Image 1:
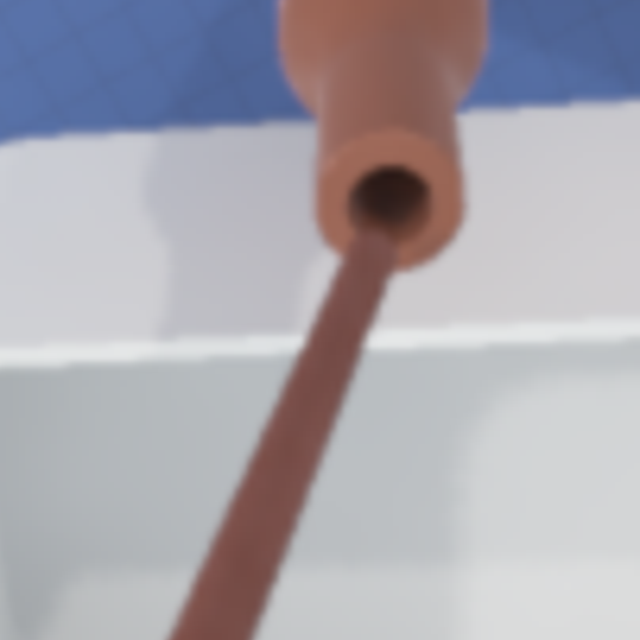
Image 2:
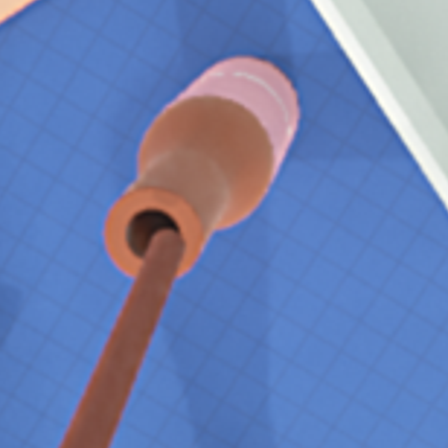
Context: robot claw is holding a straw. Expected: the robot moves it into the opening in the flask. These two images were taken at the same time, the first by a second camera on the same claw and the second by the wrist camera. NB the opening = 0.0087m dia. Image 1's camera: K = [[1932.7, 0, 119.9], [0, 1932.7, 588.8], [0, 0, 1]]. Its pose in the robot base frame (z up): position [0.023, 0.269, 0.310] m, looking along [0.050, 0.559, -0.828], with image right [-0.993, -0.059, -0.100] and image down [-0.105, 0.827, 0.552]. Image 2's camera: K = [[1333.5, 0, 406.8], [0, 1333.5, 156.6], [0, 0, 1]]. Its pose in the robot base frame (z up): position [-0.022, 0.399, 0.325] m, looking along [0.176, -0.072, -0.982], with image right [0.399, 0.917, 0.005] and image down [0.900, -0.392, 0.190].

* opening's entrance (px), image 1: [389, 205]
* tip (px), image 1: [371, 256]
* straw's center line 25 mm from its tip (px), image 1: [333, 347]
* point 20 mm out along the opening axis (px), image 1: [393, 290]
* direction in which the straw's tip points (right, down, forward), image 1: [0.24, -0.46, 0.85]
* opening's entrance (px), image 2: [153, 235]
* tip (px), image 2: [168, 246]
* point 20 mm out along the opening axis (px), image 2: [126, 271]
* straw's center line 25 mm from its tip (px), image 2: [136, 324]
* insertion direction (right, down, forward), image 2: [0.00, -0.19, 0.98]
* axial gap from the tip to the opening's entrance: 5.8 mm
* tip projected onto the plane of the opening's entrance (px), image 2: [175, 236]
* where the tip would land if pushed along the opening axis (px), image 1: [371, 232]
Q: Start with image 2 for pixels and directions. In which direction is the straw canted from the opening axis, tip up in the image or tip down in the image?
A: up
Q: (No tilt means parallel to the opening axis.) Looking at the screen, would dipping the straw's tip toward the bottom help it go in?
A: Yes
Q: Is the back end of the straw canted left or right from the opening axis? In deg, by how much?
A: left, 1°
